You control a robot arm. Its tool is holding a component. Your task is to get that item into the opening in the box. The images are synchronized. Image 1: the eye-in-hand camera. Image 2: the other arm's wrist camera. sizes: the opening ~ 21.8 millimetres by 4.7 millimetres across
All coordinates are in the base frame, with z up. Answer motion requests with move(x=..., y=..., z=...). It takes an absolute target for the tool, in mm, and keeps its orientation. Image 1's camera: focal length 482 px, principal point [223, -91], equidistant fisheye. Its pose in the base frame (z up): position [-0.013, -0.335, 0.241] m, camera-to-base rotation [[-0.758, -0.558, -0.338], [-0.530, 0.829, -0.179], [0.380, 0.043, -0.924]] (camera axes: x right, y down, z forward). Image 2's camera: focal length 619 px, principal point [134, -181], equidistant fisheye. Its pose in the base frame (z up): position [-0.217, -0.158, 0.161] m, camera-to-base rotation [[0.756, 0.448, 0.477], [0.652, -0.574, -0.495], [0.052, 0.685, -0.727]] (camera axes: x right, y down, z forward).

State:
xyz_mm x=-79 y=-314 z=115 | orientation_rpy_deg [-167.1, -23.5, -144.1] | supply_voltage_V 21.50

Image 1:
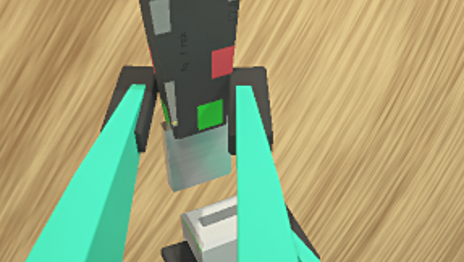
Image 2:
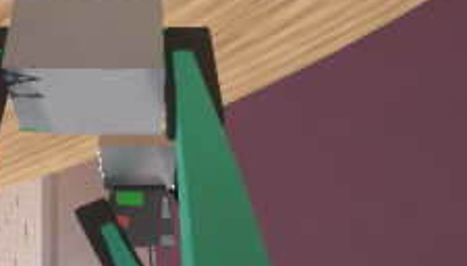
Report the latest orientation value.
[-167.1, -23.5, -144.1]
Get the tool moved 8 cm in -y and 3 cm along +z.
move(x=-79, y=-394, z=145)
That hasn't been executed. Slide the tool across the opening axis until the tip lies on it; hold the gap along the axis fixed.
move(x=-86, y=-320, z=115)
